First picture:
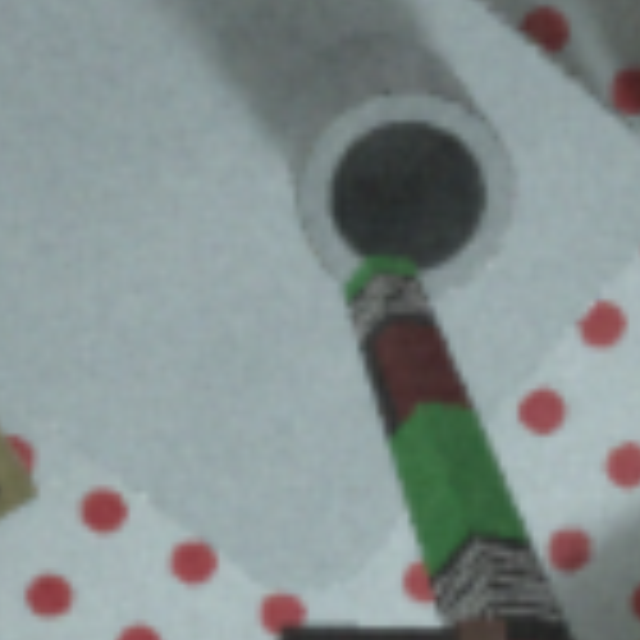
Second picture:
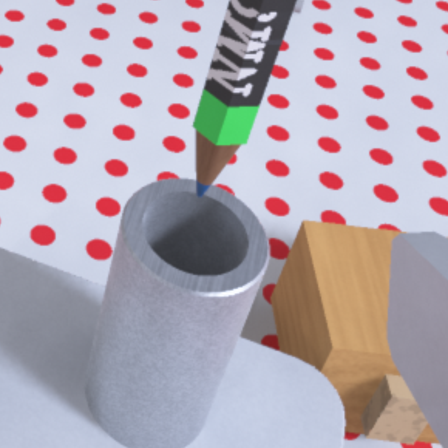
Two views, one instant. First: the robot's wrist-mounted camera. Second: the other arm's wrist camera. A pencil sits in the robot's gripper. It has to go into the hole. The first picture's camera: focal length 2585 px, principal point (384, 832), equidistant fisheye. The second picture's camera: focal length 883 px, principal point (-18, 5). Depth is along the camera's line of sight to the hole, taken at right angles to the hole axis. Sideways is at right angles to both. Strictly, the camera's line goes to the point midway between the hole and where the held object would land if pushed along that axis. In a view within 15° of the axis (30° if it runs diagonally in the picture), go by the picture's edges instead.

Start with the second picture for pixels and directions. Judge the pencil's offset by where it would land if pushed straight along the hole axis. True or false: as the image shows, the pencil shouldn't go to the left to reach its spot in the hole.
True

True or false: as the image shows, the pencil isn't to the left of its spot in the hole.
False

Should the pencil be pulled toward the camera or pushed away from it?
pushed

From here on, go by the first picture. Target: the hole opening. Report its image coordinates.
(407, 197)

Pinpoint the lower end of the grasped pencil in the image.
(372, 262)

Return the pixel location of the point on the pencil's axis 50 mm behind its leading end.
(425, 406)

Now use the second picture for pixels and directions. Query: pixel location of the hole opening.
(195, 231)

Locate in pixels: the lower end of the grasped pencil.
(199, 195)

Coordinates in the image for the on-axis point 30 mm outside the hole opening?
(242, 79)

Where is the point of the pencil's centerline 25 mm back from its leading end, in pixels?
(245, 52)

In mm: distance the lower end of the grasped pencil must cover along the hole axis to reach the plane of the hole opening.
13.4 mm

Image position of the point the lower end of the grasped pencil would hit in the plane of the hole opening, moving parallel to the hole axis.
(180, 258)

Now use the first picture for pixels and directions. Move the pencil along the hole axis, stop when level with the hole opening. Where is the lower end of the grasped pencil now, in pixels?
(363, 233)
